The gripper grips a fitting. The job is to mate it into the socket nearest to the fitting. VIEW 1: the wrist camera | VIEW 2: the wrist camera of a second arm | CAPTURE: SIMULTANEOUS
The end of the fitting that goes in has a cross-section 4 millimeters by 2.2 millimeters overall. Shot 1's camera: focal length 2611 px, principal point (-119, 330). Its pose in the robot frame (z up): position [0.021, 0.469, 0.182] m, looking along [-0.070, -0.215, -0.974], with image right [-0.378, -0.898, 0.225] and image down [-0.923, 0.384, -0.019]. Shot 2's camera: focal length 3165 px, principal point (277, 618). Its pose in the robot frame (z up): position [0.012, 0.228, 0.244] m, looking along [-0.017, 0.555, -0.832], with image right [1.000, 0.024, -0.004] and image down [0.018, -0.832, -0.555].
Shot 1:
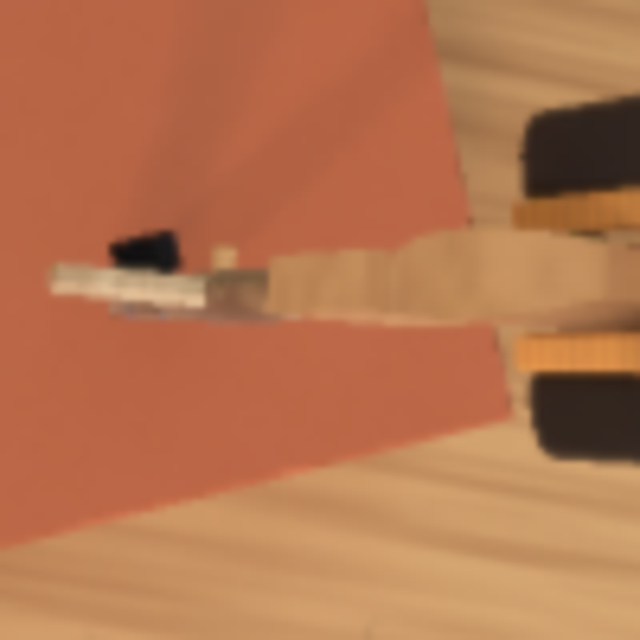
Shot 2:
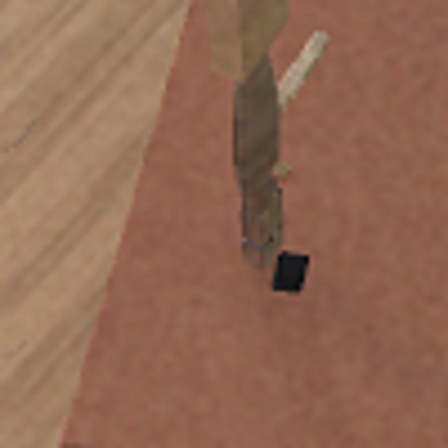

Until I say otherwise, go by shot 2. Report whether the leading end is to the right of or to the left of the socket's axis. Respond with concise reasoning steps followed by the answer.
Leading end at (264, 252), socket at (290, 272)
Gap along the axis ≈ 0.6 mm
Pushed straight in, it lands at (264, 256)
Its miss has a component of 25.7 px to the left
Scale that way ≈ 10.91 px/mm
Offset = 25.7 / 10.91 = 2.4 mm
Final answer: Left
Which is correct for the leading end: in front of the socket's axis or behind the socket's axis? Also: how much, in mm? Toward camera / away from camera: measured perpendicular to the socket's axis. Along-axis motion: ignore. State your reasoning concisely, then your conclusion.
Shot 2: leading end at (264, 252), socket at (290, 272)
Shot 1: leading end at (138, 301), socket at (146, 257)
Let g be the gap along the axis, d the offset away from shot 2's camera, and s the offset to the right in shot 2
s ≈ -2.4 mm
In shot 2 it looks 1.8 mm out along the axis: 0.64 g + 0.77 d = 1.8
In shot 1 it looks -0.9 mm out along the axis: 0.33 g - 0.91 d - 0.26 s = -0.9
Solving: g = 0.6 mm, d = 1.9 mm
Final answer: Behind, 1.9 mm
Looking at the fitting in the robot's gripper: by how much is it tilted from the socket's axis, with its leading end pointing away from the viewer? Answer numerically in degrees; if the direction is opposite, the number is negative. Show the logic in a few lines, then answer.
Leading end at (264, 252)
30 mm back along its center line: (249, 32)
If it were straight, that would be at (261, 19)
The difference has a component of 12.4 px toward the viewer
At about 8.7 px/mm, that's 12.4 / 8.7 = 1.4 mm
Its back end leans asin(1.4 / 30) = 3° that way, so its leading end points away from the viewer
Final answer: 3
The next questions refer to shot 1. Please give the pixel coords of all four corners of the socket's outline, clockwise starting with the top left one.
(108, 243), (174, 228), (183, 270), (118, 285)
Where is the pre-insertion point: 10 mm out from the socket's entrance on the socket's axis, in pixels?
(198, 249)
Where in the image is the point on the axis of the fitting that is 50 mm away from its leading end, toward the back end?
(541, 281)
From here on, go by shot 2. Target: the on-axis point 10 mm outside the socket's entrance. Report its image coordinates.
(290, 199)
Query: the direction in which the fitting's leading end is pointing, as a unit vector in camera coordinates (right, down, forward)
[0.04, 0.51, 0.86]
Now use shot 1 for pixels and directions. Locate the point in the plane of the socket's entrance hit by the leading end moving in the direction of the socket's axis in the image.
(135, 301)
